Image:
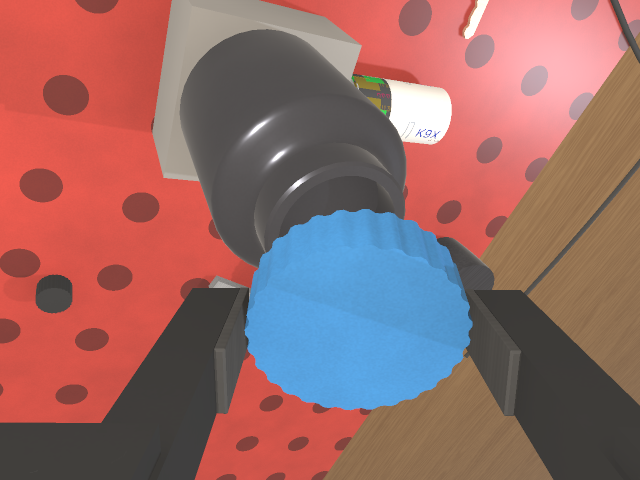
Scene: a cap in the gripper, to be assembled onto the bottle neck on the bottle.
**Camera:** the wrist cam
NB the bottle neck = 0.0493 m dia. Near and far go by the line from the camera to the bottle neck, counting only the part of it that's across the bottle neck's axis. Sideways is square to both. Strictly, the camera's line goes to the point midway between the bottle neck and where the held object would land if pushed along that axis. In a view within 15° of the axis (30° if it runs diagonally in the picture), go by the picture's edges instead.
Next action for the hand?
Swing the cap's rear end 17° to the right and 11° away from the viewer, pivoting on its leading end. Shift the cap 6.2 mm to the right and 6.3 mm away from the viewer. Then slide it straight on.
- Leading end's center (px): (355, 297)
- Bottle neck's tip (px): (338, 230)
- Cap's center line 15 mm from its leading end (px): (357, 336)
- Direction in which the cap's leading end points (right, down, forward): [0.01, -0.57, 0.82]
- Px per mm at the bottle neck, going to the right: 3.1
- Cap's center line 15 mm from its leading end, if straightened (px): (377, 335)
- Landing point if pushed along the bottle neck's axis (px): (314, 228)
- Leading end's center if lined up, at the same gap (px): (382, 298)
